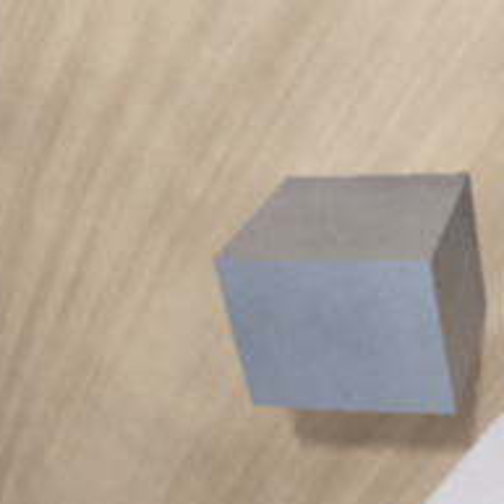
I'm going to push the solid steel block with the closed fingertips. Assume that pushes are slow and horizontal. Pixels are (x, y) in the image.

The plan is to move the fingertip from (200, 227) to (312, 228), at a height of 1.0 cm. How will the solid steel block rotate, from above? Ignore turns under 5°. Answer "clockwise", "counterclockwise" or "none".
clockwise
